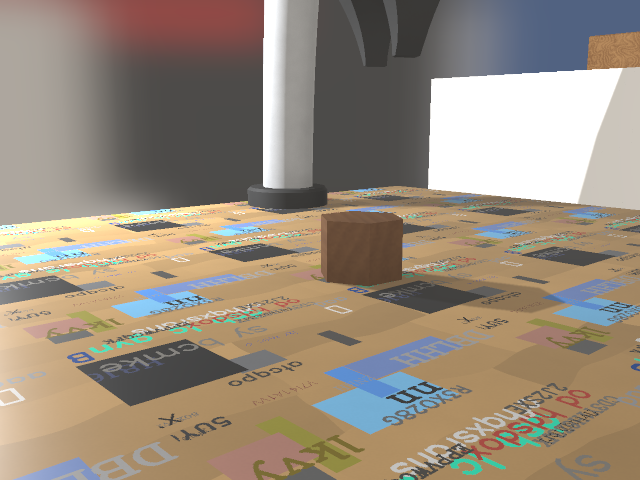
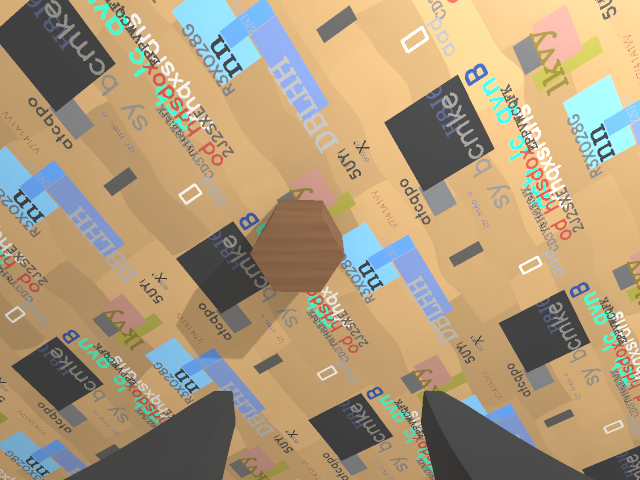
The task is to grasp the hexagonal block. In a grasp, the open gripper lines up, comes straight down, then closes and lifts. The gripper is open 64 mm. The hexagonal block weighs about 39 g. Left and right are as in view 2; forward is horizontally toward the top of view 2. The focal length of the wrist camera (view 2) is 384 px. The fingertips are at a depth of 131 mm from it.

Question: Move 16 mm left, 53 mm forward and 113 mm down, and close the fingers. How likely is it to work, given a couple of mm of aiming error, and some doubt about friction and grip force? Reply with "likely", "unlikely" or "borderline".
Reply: unlikely

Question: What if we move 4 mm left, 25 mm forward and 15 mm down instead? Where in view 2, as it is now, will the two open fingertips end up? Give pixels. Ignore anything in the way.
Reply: [225, 318] and [405, 318]

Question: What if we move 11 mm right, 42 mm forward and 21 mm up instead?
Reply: [244, 334] and [499, 334]

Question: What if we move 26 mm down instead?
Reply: [247, 359] and [406, 359]

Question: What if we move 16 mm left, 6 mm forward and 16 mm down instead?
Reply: [200, 361] and [370, 361]
